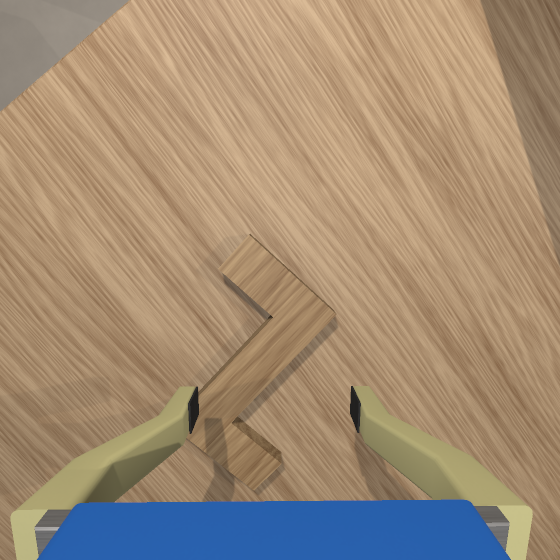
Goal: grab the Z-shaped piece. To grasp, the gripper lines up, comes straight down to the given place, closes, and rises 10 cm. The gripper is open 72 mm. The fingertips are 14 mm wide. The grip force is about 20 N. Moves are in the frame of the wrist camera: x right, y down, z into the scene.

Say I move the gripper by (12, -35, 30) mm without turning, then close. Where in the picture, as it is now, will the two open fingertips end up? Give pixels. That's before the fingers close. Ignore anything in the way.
(232, 318) and (360, 318)

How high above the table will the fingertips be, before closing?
6 mm

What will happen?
It's held firmly, and lifts cleanly.
